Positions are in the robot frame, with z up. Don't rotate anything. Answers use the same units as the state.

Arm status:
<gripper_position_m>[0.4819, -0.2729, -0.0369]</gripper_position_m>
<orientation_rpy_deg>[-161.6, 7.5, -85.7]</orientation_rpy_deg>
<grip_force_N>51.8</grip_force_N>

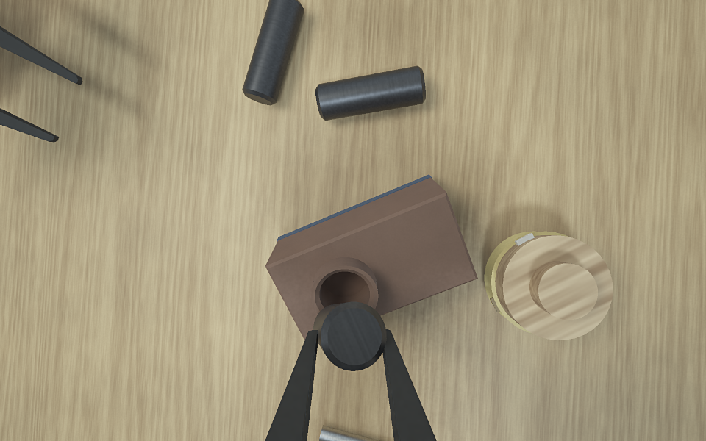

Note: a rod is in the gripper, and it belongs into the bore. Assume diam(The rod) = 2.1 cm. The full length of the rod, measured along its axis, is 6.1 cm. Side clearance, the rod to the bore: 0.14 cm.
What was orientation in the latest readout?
[-161.6, 7.5, -85.7]

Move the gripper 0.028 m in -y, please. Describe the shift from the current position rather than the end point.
[0.0000, -0.0280, 0.0000]
